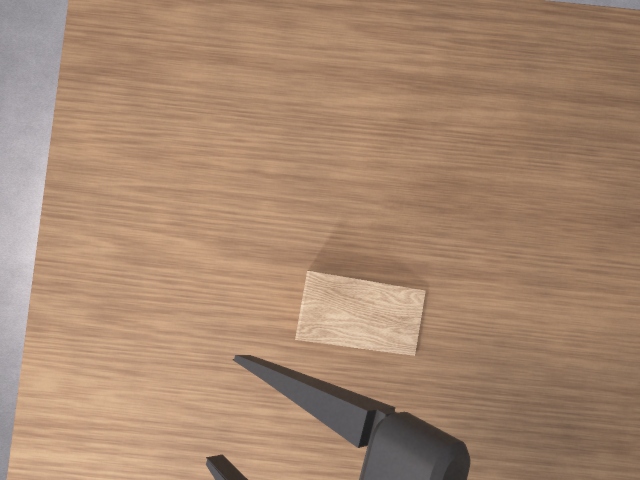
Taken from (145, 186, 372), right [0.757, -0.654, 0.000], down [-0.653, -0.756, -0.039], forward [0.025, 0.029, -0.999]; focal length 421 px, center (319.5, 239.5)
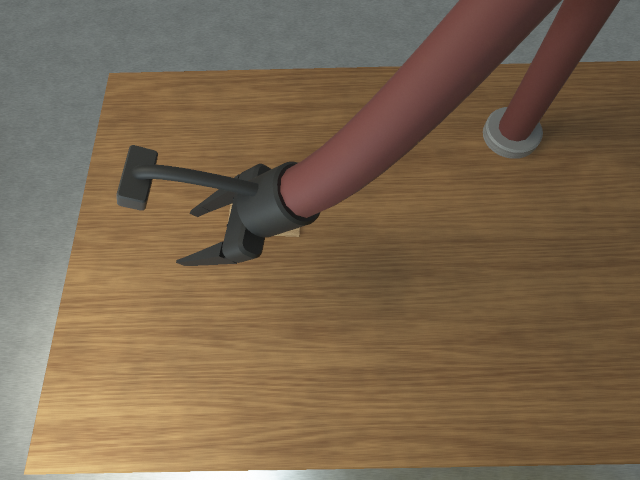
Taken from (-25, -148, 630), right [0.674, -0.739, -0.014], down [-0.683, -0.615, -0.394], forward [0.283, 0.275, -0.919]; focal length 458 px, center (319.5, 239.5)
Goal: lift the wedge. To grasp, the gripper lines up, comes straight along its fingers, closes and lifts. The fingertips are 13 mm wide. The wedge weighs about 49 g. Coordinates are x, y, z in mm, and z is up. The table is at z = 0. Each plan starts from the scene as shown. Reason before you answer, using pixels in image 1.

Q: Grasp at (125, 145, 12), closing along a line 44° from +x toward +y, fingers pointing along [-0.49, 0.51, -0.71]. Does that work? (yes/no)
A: Open fingertips: (329, 348) and (336, 269)
Their height above the table: 12 mm
Way in: clear.
The fingers overlap it by 12 mm from their tips.
Width at the pads: 58 mm
Once gripped, the pads press on it about 5° from head-on.
Weight: about 49 g
Center of mass: (346, 310)
The pads can hold that.
Answer: yes

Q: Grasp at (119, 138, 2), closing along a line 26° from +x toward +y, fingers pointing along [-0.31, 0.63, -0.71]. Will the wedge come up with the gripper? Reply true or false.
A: Open fingertips: (317, 353) and (347, 282)
Their height above the table: 2 mm
Way in: a finger hits the wedge at (369, 292).
Answer: false

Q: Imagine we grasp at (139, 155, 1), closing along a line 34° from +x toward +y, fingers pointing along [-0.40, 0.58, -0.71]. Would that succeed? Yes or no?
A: Open fingertips: (328, 324) and (347, 250)
Their height above the table: 1 mm
Way in: a finger hits the wedge at (353, 334).
Answer: No

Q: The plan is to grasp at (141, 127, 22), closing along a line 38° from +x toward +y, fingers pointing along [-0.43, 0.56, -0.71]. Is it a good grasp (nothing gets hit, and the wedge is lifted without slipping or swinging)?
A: Open fingertips: (354, 353) and (370, 273)
Their height above the table: 22 mm
Way in: clear.
Between the pads: nothing. They close 5 mm short of it.
Answer: No

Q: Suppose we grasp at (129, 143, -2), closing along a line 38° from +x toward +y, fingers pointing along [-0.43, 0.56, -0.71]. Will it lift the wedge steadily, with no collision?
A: Open fingertips: (330, 342) and (345, 268)
Their height above the table: -2 mm
Way in: a finger hits the table at (340, 345).
Answer: No.
